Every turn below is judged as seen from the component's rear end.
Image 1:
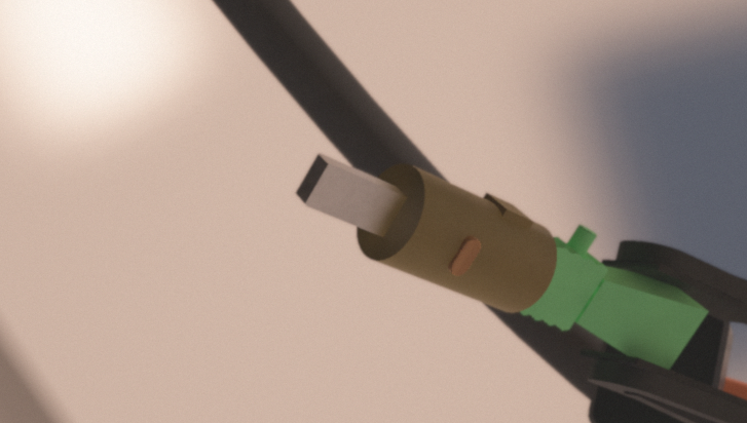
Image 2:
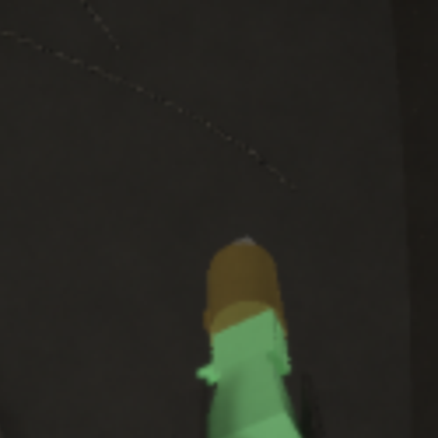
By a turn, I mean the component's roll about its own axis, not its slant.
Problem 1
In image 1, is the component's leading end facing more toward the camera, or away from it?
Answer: Toward
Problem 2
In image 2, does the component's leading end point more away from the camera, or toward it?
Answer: Away
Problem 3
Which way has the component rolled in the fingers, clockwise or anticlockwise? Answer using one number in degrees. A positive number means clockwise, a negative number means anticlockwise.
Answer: -26
